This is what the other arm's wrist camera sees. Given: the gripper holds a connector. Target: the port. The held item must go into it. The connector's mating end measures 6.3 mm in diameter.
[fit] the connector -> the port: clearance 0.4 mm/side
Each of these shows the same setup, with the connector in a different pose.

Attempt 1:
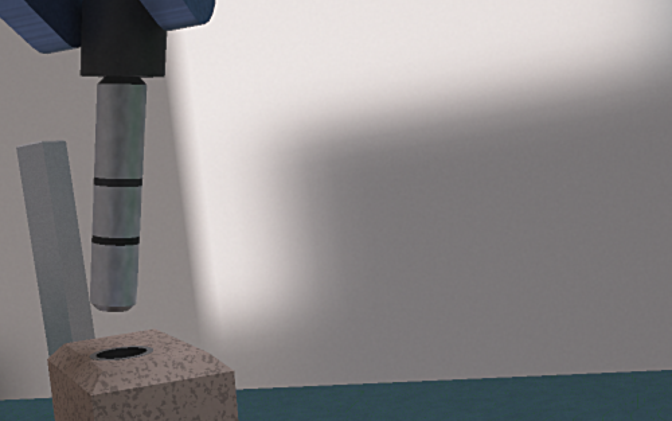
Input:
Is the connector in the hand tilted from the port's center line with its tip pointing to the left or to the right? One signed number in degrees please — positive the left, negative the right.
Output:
8.4

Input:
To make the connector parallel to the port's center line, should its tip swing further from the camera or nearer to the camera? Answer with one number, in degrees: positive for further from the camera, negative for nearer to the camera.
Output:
-3.0

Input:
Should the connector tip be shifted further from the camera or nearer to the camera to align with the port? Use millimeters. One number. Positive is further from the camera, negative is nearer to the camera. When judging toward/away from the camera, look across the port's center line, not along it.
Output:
1

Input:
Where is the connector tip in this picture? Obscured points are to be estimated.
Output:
(112, 308)

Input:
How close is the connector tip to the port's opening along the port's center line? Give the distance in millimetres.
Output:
7 mm

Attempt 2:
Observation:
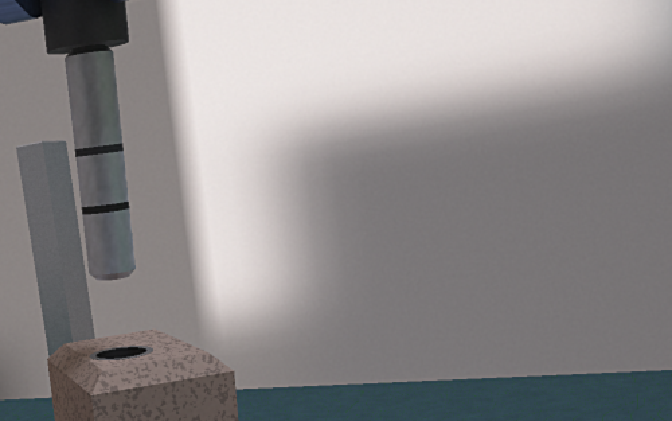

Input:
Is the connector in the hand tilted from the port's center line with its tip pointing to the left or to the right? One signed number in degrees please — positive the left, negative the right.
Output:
0.0

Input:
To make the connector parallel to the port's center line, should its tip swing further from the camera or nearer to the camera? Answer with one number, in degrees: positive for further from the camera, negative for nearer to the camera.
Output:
0.0

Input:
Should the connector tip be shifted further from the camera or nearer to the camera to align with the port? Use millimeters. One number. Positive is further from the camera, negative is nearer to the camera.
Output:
0

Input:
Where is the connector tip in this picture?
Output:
(113, 277)

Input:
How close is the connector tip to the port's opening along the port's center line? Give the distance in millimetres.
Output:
11 mm

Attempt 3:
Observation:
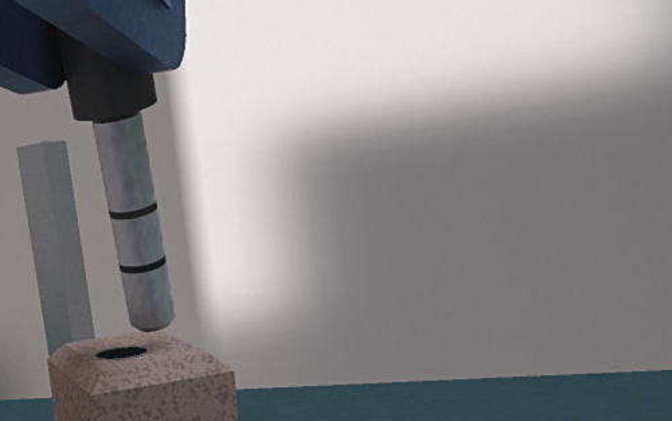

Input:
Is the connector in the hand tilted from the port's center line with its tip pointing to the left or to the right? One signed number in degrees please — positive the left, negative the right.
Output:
-4.2

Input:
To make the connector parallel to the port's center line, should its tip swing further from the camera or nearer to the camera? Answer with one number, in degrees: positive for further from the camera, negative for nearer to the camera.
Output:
-12.4

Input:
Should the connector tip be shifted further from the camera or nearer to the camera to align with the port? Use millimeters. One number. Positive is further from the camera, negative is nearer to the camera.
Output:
-2

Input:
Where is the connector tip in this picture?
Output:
(153, 325)

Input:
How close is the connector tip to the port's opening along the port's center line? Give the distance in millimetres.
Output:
3 mm
